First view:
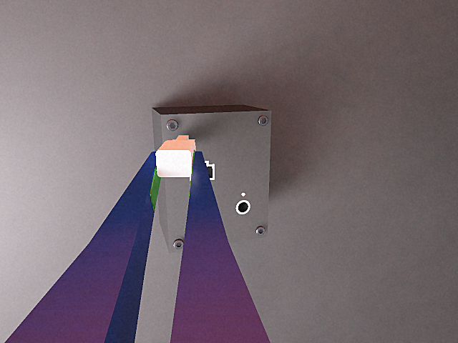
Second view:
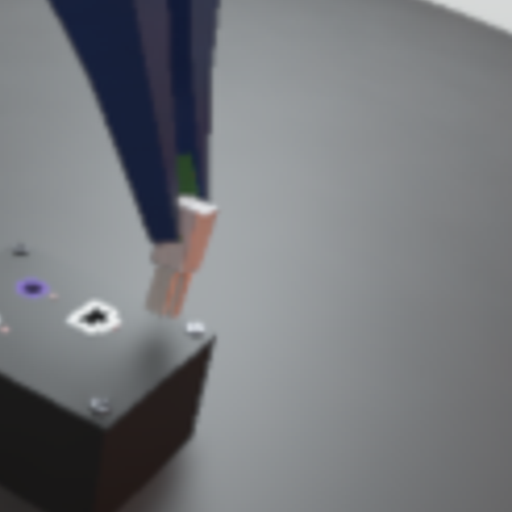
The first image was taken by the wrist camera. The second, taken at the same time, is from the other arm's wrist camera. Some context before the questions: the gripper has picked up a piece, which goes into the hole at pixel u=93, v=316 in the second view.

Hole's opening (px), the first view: [202, 172]
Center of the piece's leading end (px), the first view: [184, 145]
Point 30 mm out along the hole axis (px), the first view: [217, 189]
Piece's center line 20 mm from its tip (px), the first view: [178, 154]
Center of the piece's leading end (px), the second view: [160, 310]
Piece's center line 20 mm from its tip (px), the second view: [179, 250]
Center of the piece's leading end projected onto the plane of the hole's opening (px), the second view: [158, 325]
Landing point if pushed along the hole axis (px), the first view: [182, 143]

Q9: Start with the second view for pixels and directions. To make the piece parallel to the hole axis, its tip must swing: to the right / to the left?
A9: Right

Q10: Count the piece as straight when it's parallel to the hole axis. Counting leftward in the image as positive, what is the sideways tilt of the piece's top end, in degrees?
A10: -8°

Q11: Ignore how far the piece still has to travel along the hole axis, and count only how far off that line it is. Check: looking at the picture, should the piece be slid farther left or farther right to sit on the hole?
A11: Farther left

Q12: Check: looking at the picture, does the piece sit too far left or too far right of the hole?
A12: Too far right

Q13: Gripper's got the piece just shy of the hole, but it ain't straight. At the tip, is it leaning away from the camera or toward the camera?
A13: Toward

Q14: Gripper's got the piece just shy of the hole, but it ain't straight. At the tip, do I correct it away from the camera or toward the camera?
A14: Away

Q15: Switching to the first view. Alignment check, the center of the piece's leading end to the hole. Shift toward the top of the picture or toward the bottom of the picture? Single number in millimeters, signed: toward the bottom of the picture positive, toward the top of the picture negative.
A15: 17

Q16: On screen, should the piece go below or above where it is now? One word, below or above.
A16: below
